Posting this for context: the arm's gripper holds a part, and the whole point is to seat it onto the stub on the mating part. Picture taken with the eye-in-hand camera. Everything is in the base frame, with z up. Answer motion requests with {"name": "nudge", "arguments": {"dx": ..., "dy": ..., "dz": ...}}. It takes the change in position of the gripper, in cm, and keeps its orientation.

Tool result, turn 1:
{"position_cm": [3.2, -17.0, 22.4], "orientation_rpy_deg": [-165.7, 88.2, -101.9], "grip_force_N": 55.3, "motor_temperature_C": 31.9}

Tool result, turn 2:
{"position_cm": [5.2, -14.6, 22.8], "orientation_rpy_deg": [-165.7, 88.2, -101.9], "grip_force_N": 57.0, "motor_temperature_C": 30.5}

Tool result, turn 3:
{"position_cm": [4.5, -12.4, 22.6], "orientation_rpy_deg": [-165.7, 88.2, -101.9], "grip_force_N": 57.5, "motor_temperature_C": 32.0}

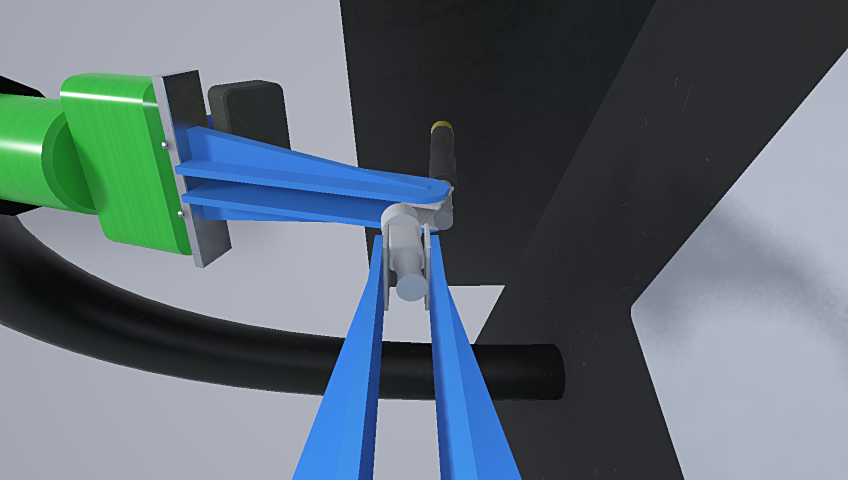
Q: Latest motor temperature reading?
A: 32.0 C
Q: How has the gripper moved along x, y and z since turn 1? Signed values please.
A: [1.3, 4.6, 0.2]
